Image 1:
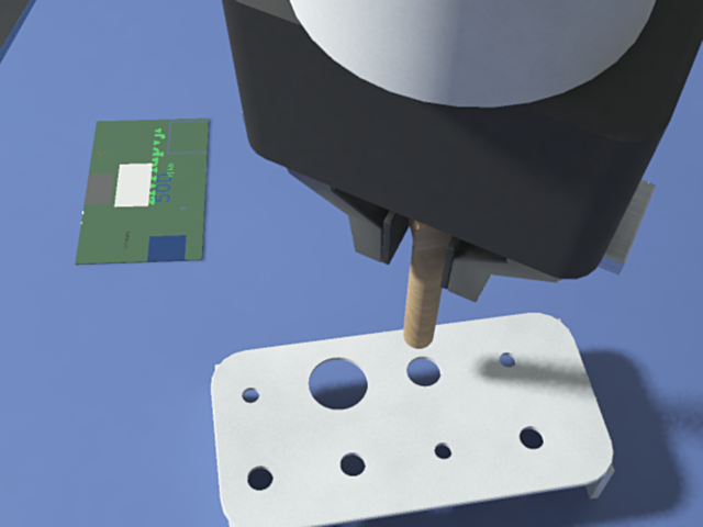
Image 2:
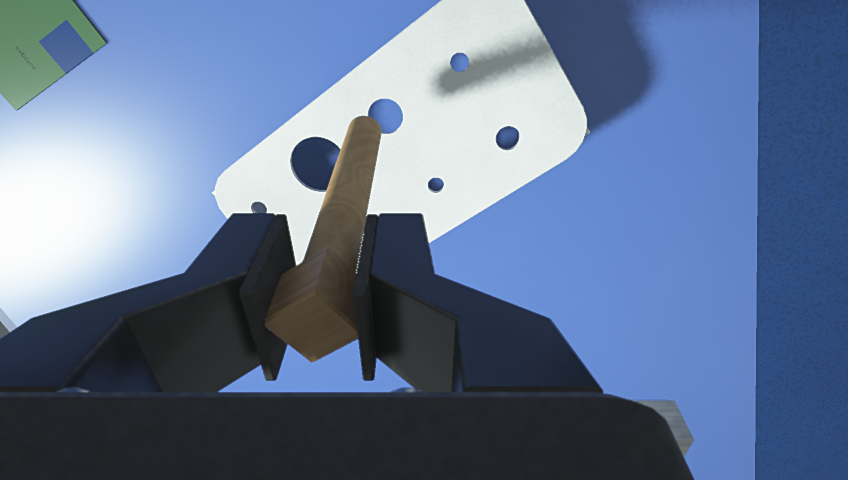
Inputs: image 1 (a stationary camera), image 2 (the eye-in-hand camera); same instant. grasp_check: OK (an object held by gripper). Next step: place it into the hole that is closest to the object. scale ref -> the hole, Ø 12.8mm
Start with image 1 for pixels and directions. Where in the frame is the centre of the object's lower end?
[418, 334]
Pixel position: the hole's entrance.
[423, 371]
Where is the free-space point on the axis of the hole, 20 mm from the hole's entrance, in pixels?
[428, 342]
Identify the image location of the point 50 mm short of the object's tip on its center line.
[427, 267]
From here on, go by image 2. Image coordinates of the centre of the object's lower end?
[364, 131]
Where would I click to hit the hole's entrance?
[385, 116]
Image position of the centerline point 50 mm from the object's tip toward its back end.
[342, 216]
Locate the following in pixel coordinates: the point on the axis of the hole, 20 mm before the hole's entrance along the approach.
[378, 130]
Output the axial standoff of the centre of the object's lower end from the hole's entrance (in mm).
22 mm
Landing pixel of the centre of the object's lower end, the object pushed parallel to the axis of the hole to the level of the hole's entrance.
[373, 115]
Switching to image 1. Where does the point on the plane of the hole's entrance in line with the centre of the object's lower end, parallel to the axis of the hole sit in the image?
[413, 366]
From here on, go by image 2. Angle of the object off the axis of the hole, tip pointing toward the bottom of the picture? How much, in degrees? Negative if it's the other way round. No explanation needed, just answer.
-8
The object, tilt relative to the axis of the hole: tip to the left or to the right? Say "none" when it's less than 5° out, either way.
none
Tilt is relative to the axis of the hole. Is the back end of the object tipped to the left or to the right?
right
